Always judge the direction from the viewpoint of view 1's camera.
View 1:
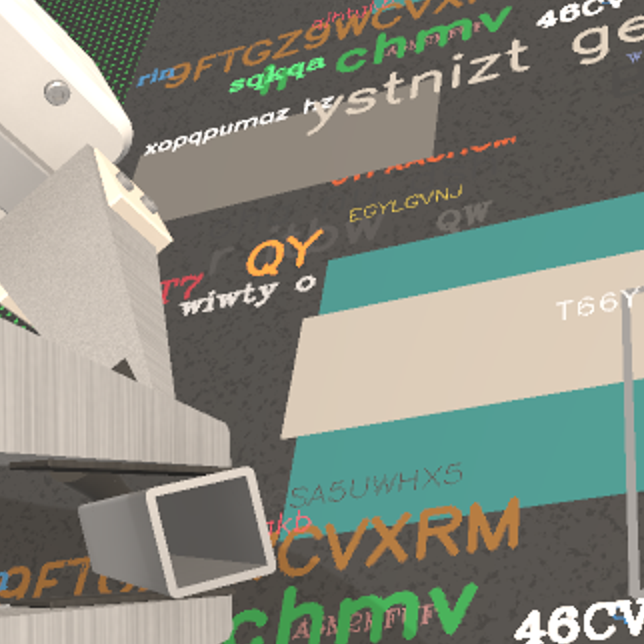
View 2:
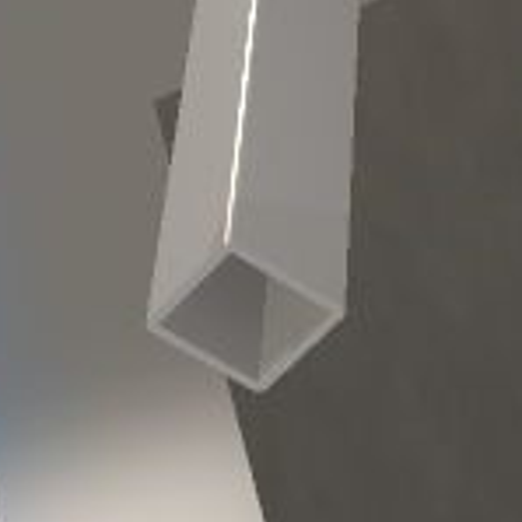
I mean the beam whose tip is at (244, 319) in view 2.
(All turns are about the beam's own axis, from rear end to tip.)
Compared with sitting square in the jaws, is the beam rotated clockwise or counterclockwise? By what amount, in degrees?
counterclockwise, 13 deg
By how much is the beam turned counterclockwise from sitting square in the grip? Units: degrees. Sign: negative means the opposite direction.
13
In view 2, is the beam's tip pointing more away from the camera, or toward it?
toward
